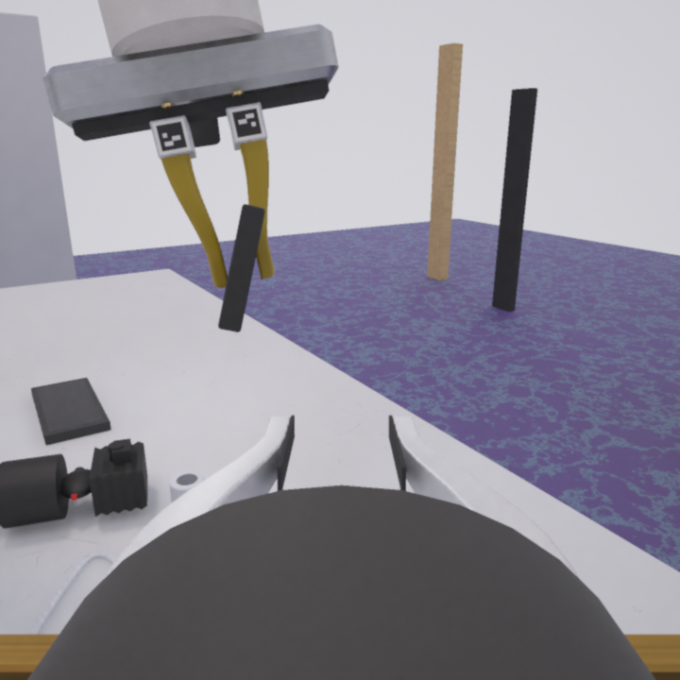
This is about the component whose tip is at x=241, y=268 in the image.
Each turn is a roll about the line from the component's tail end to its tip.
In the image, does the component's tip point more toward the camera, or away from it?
toward
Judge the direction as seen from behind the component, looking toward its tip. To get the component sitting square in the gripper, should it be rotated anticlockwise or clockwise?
clockwise
